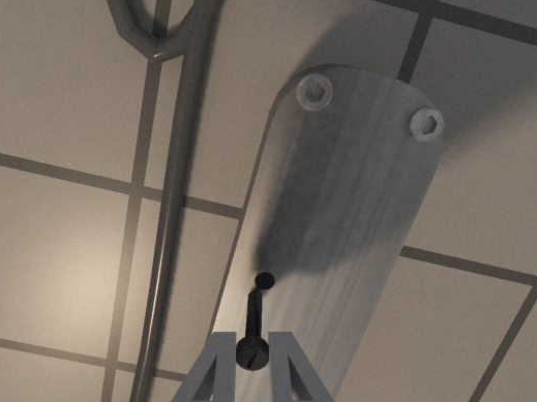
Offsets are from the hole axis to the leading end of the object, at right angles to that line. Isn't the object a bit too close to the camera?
No
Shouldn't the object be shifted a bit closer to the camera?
Yes
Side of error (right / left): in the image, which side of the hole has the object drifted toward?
Left
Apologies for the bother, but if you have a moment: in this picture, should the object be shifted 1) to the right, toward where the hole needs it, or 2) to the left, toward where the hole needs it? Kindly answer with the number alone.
1
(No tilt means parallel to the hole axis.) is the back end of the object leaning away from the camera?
yes
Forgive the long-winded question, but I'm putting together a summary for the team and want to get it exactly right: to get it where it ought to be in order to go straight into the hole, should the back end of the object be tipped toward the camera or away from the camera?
Toward
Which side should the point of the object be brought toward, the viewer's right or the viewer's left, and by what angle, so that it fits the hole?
The viewer's left, 1.9°
